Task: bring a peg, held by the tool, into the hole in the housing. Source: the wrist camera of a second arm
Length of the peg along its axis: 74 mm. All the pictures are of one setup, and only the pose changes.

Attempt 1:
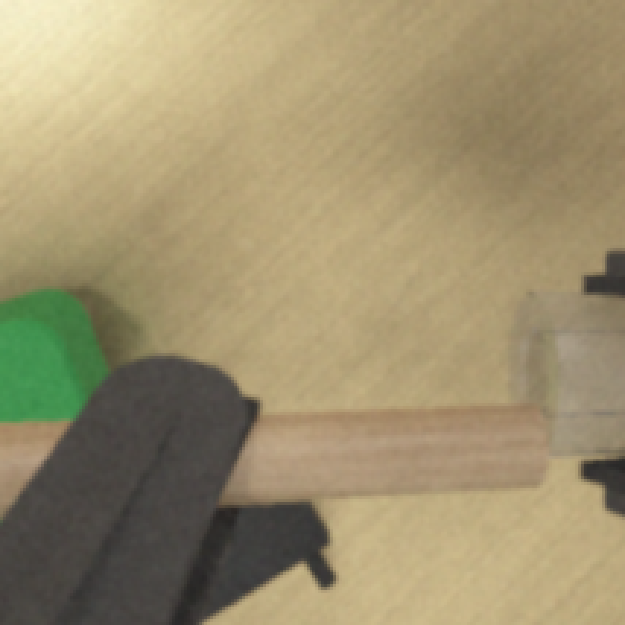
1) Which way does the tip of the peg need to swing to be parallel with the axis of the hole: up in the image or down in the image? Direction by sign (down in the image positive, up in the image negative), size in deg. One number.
0

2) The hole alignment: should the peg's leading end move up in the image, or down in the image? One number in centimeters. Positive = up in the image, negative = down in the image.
0.82

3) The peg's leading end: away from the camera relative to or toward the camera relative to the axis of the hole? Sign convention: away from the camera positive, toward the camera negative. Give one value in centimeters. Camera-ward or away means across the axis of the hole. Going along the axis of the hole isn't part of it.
-0.13
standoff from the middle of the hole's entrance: 0.04 cm

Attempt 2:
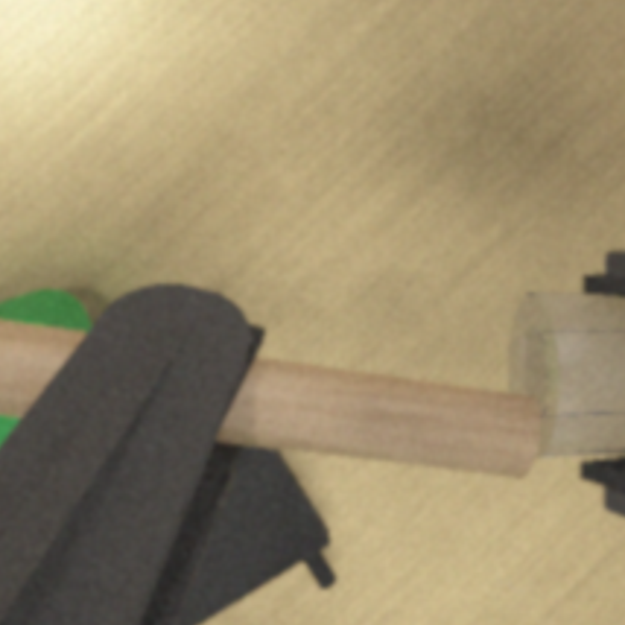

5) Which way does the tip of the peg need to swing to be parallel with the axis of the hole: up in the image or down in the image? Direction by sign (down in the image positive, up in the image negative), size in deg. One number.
-10

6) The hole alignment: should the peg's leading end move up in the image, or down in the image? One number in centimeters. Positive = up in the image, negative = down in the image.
0.72

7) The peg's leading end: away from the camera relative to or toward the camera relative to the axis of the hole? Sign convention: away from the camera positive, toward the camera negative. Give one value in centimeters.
0.00
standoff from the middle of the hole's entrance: 0.10 cm

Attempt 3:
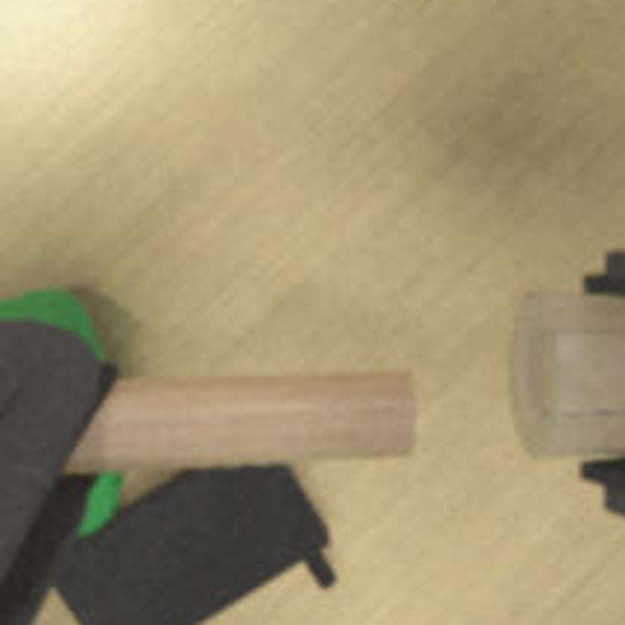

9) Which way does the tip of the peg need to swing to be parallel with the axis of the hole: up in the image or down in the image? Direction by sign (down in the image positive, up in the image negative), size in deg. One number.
0

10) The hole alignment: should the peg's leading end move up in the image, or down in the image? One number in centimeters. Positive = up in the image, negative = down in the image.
0.40

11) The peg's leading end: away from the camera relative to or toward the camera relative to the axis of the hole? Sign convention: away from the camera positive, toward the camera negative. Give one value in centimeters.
-0.03
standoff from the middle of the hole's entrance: 1.53 cm

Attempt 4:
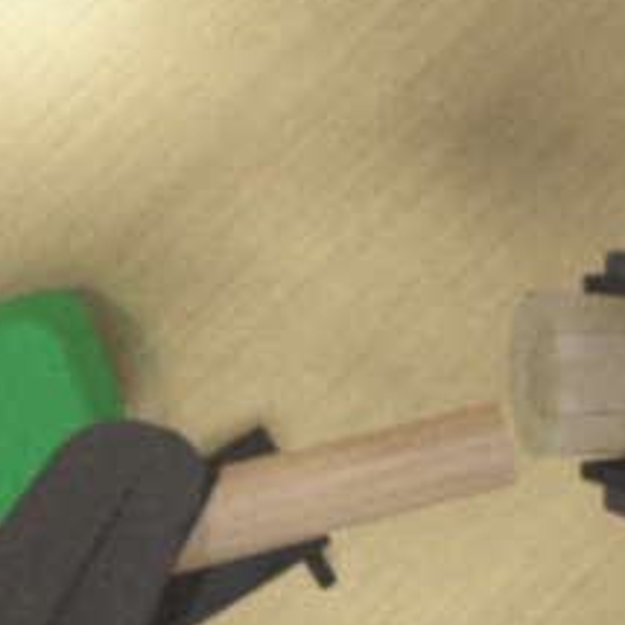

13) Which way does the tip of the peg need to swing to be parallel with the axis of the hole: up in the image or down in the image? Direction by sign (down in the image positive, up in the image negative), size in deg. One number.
11

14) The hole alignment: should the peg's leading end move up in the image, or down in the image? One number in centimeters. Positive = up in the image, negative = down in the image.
0.76

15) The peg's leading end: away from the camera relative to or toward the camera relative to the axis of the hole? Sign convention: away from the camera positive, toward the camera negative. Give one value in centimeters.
-0.55
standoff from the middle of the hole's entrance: 0.54 cm

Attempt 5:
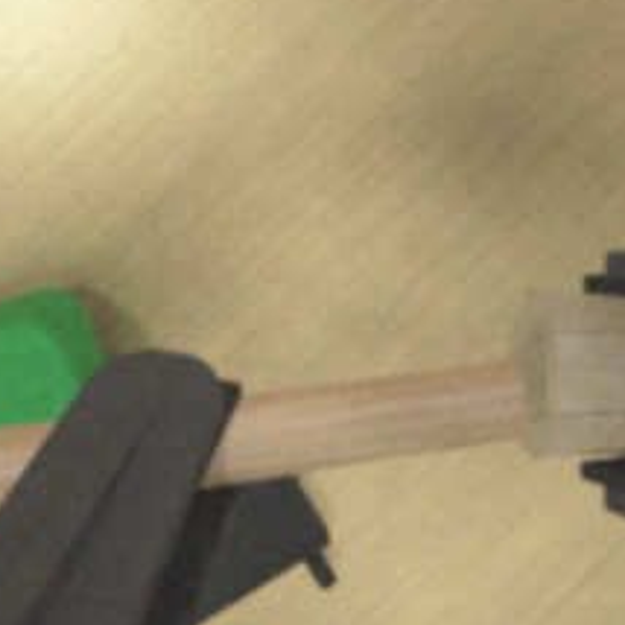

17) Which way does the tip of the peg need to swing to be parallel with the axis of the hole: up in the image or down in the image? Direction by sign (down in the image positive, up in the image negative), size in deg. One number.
6

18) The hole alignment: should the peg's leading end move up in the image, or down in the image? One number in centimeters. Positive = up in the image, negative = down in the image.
0.28

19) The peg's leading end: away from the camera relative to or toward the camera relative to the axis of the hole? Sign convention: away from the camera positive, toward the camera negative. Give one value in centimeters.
0.35
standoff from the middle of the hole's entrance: 0.09 cm

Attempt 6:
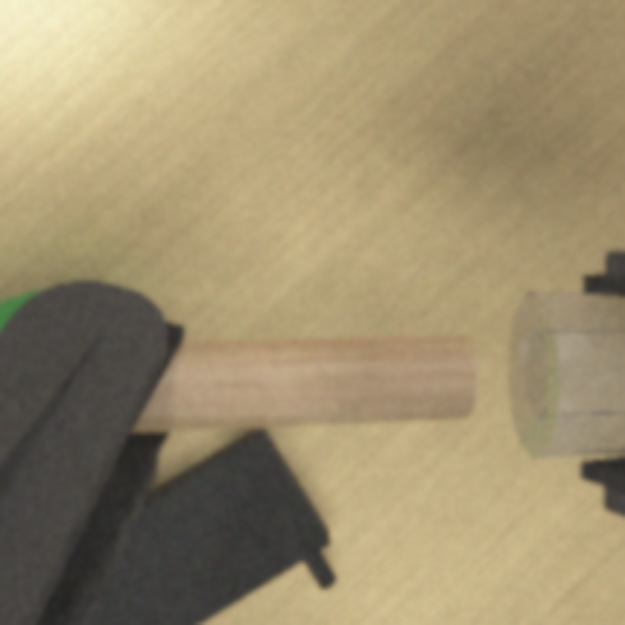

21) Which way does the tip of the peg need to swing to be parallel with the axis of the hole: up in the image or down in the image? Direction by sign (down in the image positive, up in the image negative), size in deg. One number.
0

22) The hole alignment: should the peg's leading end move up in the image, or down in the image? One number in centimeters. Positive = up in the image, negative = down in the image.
0.00

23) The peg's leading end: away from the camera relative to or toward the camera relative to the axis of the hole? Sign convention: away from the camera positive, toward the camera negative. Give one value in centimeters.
0.00
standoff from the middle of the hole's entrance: 0.82 cm

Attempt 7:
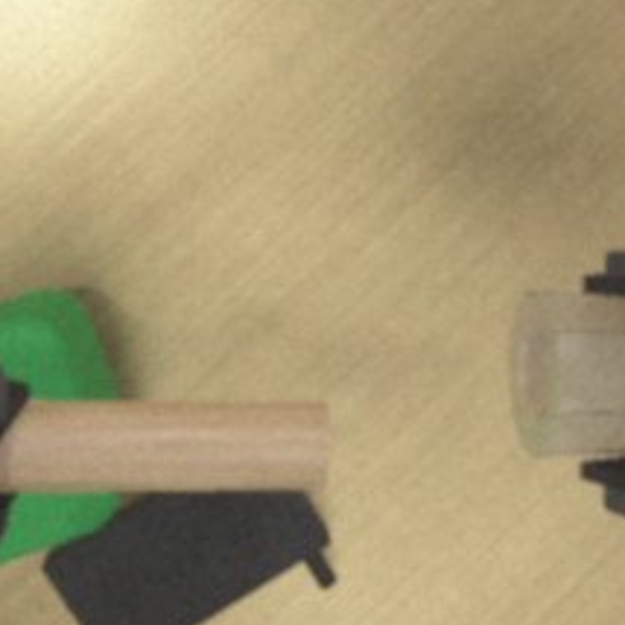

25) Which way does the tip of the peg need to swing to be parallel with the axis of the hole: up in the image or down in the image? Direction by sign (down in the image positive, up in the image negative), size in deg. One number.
-2

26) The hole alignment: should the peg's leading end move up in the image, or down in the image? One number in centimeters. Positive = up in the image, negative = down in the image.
0.71

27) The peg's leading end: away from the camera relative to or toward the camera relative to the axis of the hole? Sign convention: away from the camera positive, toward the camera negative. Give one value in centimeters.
0.26
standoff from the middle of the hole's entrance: 2.43 cm

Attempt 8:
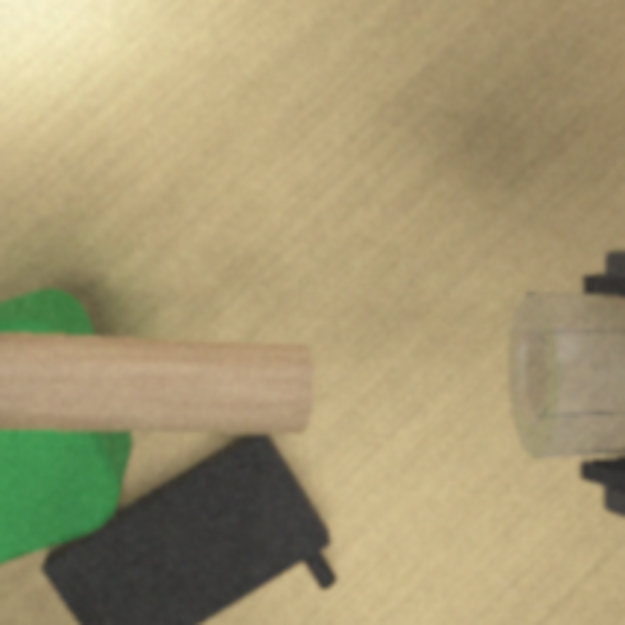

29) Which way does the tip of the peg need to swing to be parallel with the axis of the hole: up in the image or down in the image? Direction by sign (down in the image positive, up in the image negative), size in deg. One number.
-4

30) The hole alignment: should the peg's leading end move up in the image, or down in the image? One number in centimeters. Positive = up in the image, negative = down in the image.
0.08

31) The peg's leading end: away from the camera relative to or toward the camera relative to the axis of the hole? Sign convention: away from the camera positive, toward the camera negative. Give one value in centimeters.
-0.33
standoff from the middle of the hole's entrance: 2.75 cm
